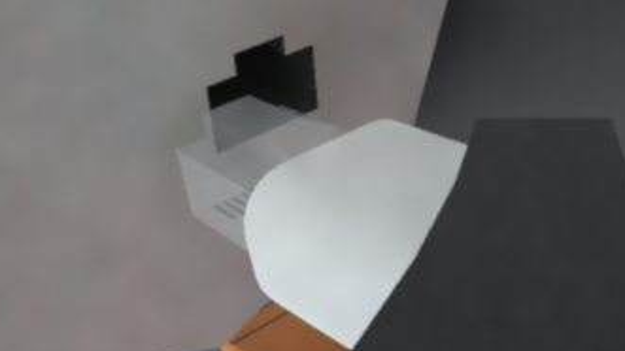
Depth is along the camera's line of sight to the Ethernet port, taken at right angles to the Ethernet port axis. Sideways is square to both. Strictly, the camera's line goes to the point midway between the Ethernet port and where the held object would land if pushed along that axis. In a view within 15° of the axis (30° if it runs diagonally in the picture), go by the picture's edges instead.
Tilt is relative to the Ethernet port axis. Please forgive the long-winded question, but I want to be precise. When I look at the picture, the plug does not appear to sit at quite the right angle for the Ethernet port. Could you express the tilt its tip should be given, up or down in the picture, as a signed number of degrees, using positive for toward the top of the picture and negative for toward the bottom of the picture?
+6°
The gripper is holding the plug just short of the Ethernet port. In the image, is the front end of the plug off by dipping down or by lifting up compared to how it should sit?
down
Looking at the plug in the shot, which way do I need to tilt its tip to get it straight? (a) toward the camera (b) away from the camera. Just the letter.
a
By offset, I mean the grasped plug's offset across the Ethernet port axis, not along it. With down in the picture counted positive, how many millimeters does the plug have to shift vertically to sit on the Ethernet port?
-6.2 mm
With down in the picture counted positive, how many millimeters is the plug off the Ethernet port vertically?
6.2 mm
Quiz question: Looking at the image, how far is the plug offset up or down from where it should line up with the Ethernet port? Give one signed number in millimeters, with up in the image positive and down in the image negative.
-6.2 mm
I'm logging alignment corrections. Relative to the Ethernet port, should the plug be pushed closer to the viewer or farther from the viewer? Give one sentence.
It should be pushed farther from the viewer.
